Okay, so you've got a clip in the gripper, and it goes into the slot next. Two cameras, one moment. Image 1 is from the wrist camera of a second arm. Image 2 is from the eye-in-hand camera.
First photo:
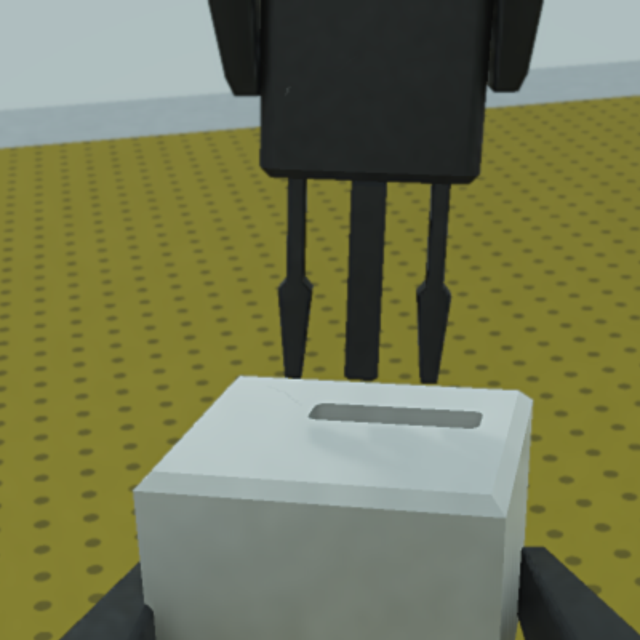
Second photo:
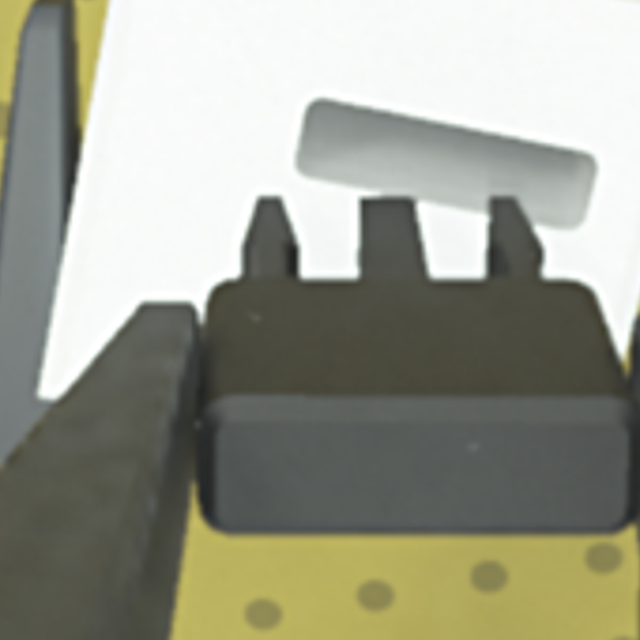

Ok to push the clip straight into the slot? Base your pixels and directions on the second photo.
Not yet. Tilt the clip's back end 3 degrees left and 3 degrees away from the camera, pivoting on its tip. Turn it 11 degrees clockwise, as seen from its back end. Move the clip 4.0 mm right and 2.5 mm toward the camera. Then slide it straight in.
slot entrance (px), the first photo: (395, 415)
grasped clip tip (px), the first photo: (361, 376)
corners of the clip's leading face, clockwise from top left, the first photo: (286, 367), (435, 373), (437, 384), (284, 378)
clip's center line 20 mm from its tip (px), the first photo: (368, 190)
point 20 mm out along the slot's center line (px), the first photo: (396, 240)
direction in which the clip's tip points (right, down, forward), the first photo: [-0.03, 0.91, 0.41]
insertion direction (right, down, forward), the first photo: [0.02, 0.89, 0.46]
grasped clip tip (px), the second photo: (385, 228)
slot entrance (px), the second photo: (446, 165)
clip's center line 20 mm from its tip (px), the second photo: (400, 327)
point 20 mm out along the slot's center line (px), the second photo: (450, 270)
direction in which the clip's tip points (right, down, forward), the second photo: [-0.04, -0.32, 0.95]
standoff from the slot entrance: 5.6 mm
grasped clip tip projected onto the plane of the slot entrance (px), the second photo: (386, 200)
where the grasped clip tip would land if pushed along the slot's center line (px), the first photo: (361, 423)
